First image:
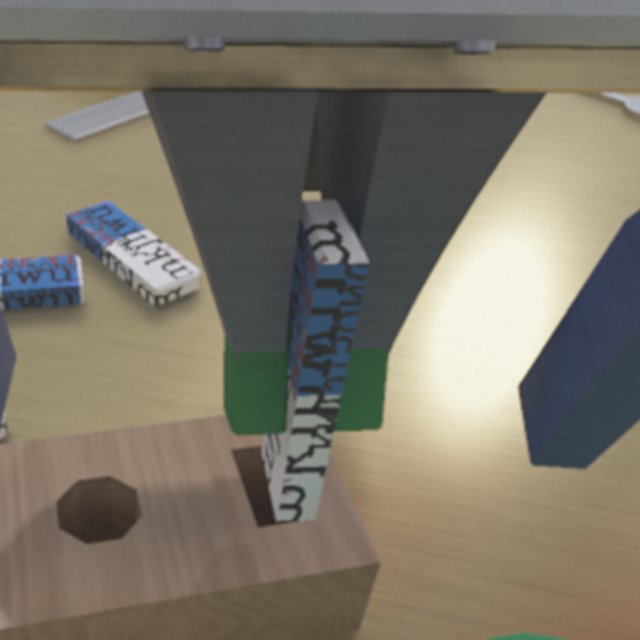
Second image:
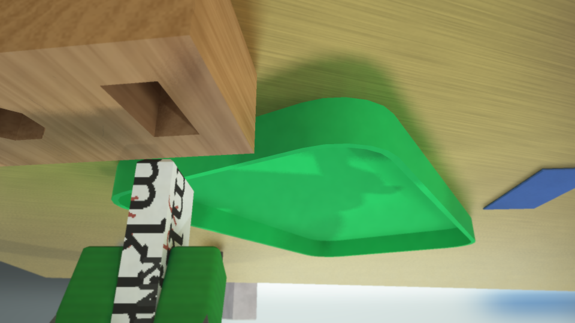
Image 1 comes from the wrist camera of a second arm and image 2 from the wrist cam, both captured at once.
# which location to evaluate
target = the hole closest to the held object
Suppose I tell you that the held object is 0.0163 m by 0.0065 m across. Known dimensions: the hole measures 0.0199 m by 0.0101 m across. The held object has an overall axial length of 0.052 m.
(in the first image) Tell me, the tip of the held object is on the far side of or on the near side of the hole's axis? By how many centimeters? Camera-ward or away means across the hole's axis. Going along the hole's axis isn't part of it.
Near side, 0.8 cm
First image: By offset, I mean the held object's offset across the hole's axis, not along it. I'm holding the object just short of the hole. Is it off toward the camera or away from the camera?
It's off toward the camera.
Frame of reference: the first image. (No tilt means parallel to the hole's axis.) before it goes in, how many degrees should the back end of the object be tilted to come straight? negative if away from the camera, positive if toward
+2°
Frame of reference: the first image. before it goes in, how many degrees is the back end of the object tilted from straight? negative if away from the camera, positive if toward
-2°
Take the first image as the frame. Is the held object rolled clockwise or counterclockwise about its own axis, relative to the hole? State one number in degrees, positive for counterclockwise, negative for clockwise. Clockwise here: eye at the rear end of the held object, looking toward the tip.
-8
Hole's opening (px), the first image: x=268, y=483
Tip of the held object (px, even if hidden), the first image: x=286, y=488
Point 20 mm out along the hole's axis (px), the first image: x=279, y=407
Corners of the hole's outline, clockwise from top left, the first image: x=230, y=449, x=278, y=442, x=310, y=519, x=257, y=527
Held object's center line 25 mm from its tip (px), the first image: x=305, y=378
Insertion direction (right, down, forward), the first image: [-0.04, 0.75, 0.66]
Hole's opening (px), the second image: x=155, y=112
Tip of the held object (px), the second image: x=168, y=173
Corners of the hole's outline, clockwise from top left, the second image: x=99, y=85, x=157, y=81, x=199, y=134, x=154, y=137
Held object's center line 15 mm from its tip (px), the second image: x=159, y=248
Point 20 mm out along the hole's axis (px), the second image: x=140, y=217
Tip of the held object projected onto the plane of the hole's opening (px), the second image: x=173, y=134
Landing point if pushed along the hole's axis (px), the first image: x=281, y=520
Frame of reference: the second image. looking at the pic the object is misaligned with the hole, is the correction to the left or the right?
to the left
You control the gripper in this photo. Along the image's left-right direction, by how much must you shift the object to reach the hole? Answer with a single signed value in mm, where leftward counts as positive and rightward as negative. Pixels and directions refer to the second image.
+4 mm
